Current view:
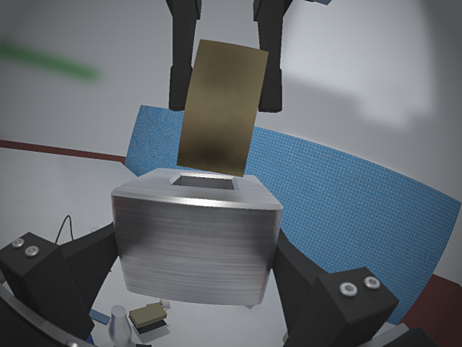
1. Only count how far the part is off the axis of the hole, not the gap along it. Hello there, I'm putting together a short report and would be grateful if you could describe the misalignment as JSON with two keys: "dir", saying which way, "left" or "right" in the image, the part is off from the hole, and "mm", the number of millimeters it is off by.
{"dir": "right", "mm": 3}
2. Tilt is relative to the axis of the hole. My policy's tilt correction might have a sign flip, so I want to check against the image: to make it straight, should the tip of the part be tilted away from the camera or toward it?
The tip should be tilted toward the camera.
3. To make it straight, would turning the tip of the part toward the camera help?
Yes
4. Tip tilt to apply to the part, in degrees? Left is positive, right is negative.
-5°
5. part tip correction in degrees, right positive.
5
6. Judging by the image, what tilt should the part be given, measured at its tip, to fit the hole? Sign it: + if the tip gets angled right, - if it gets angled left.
5°
